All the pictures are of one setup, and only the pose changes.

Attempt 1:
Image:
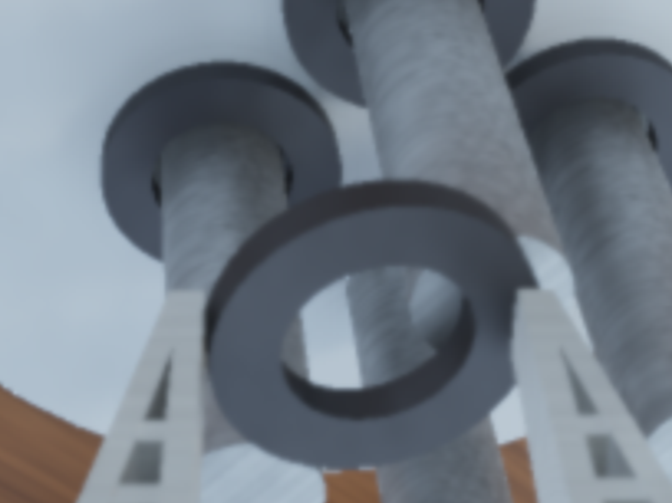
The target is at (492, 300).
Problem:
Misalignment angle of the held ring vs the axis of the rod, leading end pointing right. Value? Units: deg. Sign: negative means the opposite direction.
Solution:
-6.7

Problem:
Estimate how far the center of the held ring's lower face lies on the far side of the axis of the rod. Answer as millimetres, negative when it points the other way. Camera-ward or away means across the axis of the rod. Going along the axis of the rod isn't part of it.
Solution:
-3.5

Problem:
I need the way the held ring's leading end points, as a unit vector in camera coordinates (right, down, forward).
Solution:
[-0.24, -0.59, 0.77]

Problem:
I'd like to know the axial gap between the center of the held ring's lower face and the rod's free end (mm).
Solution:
2.0 mm

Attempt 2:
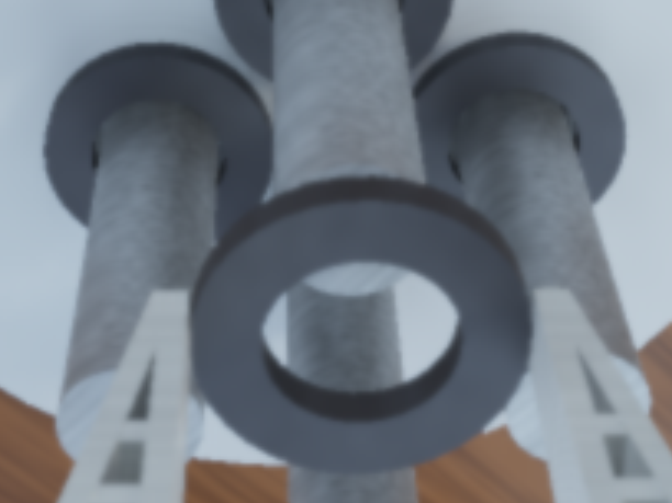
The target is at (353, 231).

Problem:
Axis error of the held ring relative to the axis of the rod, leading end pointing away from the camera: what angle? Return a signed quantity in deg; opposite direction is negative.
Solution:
0.0

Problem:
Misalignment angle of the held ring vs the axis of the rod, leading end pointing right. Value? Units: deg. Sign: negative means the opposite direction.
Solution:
0.0

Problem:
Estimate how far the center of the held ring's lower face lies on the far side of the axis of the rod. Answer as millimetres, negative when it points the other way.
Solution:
0.0

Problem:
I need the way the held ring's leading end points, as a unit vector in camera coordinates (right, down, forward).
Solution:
[-0.06, -0.55, 0.84]

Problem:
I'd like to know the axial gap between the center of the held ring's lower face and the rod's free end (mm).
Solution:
14.4 mm
